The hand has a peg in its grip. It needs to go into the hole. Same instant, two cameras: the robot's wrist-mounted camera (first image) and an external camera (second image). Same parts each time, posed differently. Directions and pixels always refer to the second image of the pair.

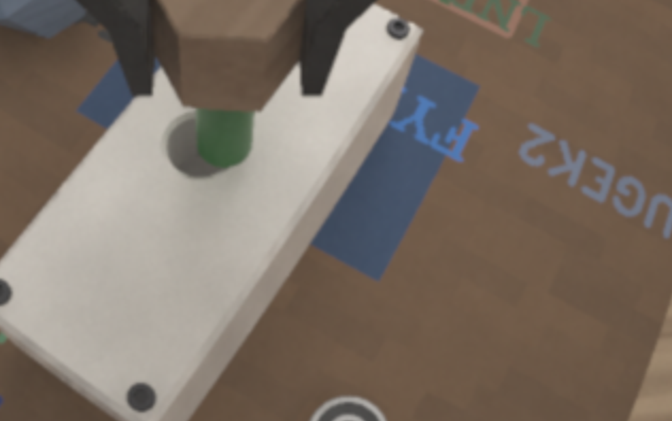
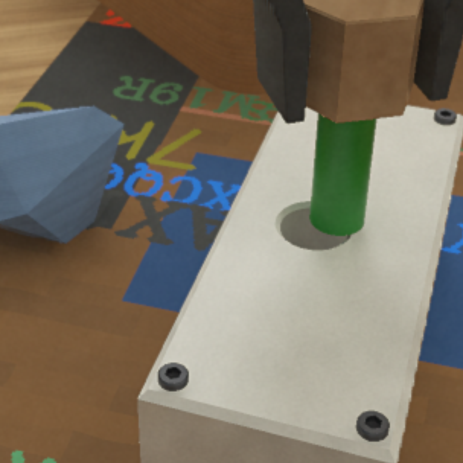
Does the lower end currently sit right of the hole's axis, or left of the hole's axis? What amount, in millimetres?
Right, 5.2 mm
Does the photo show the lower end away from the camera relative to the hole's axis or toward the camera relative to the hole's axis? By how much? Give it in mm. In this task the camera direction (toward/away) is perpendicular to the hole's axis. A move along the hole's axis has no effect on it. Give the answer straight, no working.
Away, 2.6 mm
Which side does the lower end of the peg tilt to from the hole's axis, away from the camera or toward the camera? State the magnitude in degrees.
Toward, 2 deg
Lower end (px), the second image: (336, 219)
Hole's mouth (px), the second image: (314, 225)

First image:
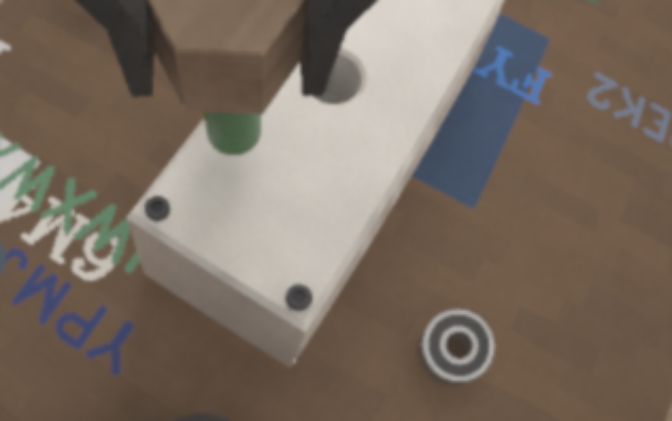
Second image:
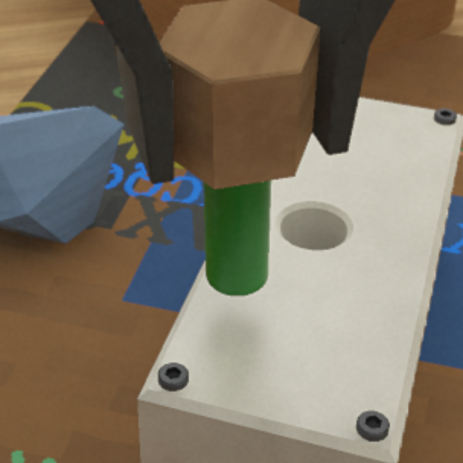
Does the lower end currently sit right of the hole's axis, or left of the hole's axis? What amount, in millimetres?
Left, 16.3 mm
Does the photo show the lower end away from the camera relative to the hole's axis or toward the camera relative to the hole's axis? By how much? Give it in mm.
Toward, 29.1 mm
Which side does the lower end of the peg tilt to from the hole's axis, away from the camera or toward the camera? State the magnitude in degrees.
Away, 3 deg
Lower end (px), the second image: (237, 273)
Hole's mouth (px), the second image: (314, 225)

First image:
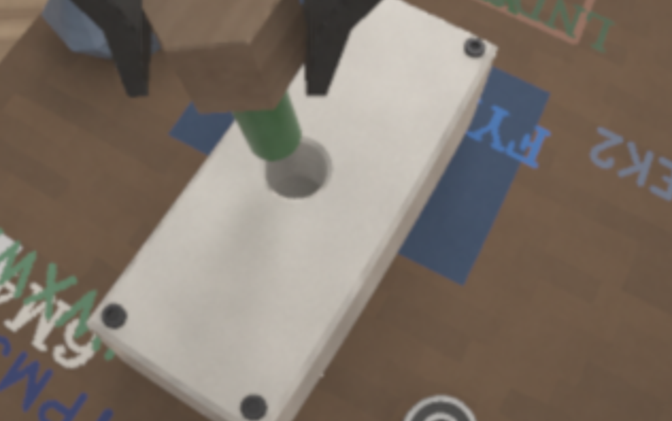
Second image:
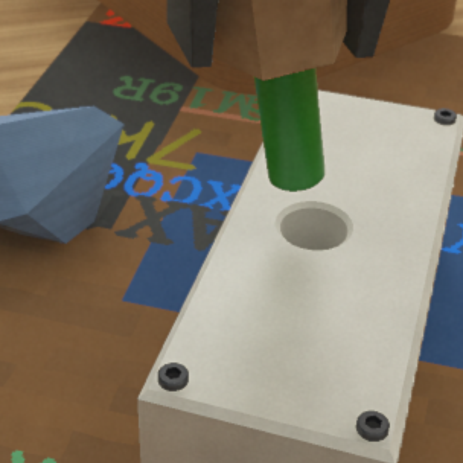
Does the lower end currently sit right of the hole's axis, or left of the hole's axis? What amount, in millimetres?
Left, 5.0 mm
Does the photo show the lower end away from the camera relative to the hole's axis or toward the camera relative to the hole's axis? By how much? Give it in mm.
Toward, 0.6 mm
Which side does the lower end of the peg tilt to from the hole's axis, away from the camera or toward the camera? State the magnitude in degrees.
Away, 3 deg
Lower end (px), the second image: (296, 173)
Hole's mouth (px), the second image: (314, 225)
